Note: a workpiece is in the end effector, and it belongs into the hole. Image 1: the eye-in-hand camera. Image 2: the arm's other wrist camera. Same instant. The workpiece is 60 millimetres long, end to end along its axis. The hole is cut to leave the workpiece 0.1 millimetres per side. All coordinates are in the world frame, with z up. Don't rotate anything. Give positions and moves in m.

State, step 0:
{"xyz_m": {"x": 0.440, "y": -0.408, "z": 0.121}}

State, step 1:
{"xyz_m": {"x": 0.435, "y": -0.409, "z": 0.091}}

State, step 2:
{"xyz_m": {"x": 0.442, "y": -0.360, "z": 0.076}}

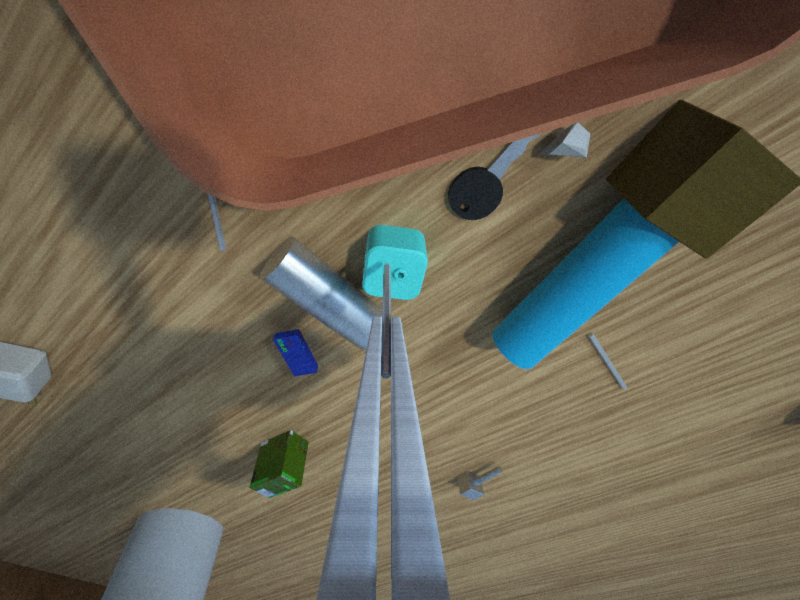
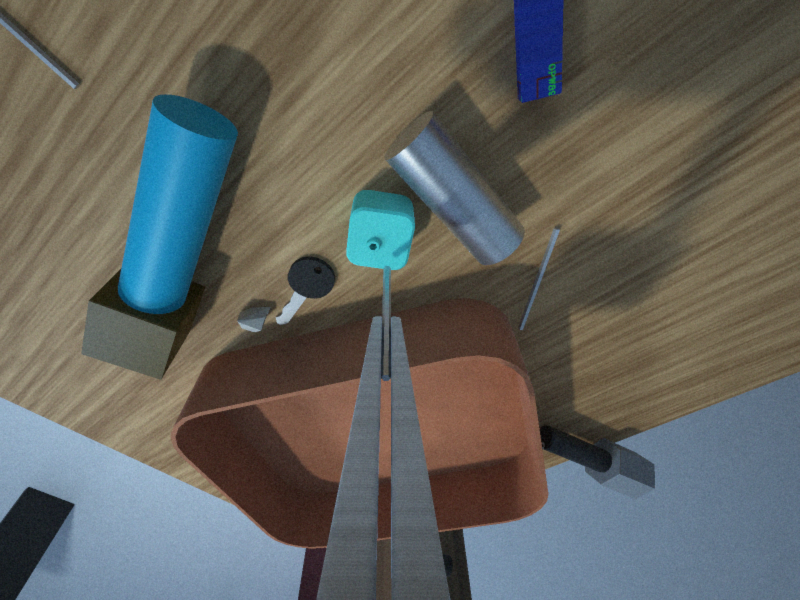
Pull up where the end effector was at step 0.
{"x": 0.440, "y": -0.408, "z": 0.121}
